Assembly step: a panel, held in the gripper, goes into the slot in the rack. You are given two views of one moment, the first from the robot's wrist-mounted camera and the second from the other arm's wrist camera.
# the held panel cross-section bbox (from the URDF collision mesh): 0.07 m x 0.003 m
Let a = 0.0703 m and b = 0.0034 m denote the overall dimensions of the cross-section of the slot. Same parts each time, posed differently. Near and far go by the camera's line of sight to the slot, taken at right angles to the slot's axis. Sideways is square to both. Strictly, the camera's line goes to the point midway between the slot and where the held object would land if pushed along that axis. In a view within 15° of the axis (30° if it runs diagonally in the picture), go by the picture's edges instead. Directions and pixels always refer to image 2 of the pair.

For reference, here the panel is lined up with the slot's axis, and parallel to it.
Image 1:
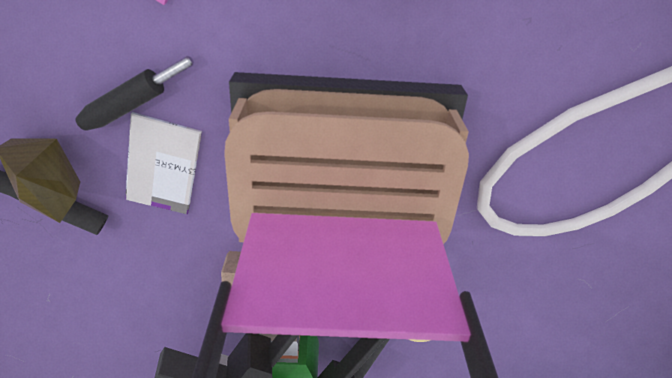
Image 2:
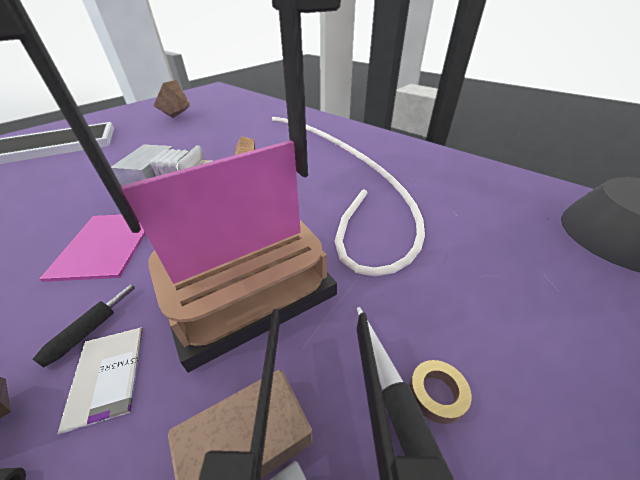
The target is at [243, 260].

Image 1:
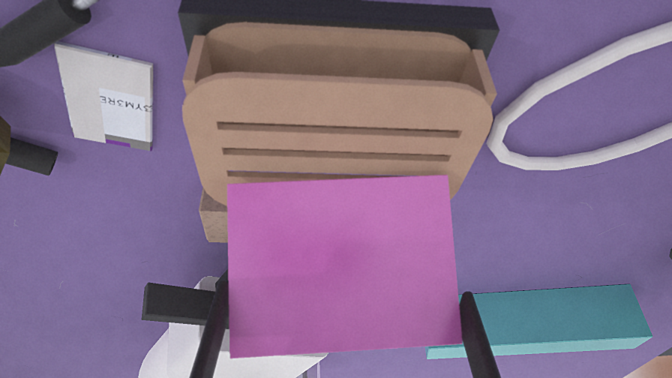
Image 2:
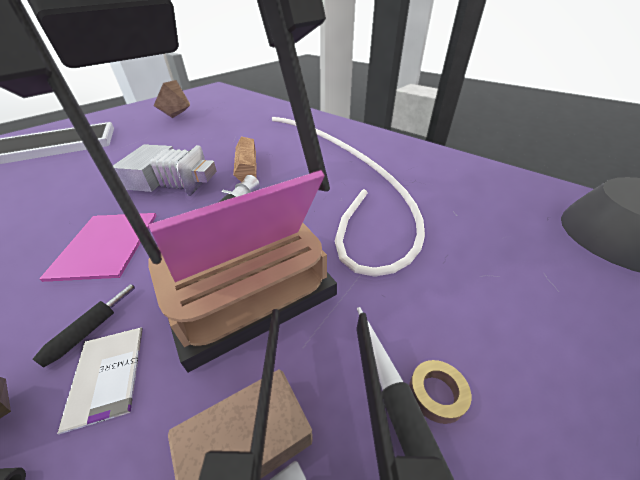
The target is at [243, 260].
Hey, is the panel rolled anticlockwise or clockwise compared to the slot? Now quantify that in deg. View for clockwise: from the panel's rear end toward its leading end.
anticlockwise, 2°

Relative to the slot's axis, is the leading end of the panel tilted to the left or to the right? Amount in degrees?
left, 9°

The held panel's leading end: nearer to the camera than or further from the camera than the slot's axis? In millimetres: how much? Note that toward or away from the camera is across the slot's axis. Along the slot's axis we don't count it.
further, 2.7 mm
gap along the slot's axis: 3.3 mm

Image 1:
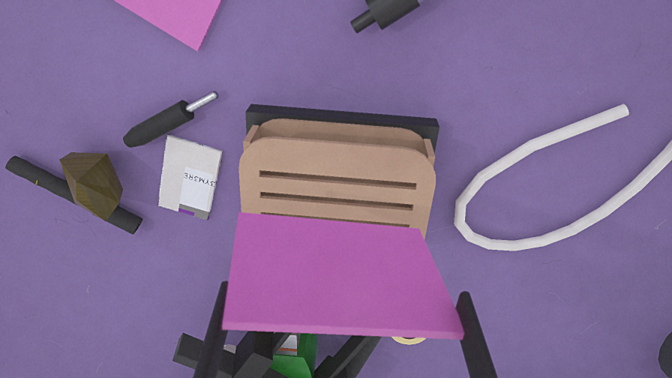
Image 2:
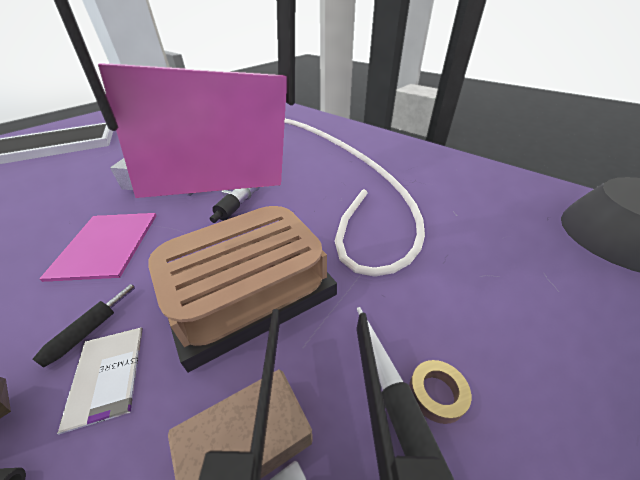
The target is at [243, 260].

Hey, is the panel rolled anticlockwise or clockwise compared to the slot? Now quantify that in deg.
clockwise, 7°

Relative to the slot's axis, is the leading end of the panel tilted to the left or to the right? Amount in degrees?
left, 10°

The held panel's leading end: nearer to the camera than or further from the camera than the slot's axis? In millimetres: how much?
further, 21.2 mm
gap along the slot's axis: 32.7 mm
